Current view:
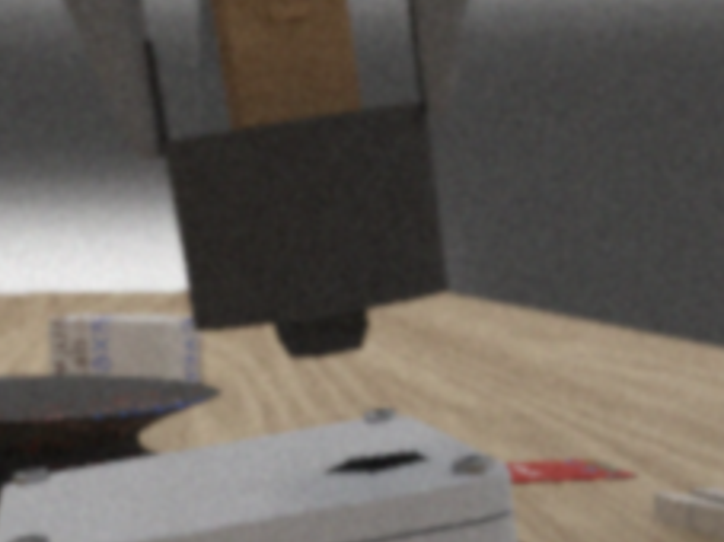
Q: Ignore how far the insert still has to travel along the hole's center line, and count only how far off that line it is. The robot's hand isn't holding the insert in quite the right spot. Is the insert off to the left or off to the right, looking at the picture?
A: It's off to the left.

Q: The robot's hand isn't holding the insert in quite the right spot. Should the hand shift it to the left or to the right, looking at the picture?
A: It should shift it to the right.

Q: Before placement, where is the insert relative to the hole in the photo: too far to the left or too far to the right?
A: It's too far to the left.
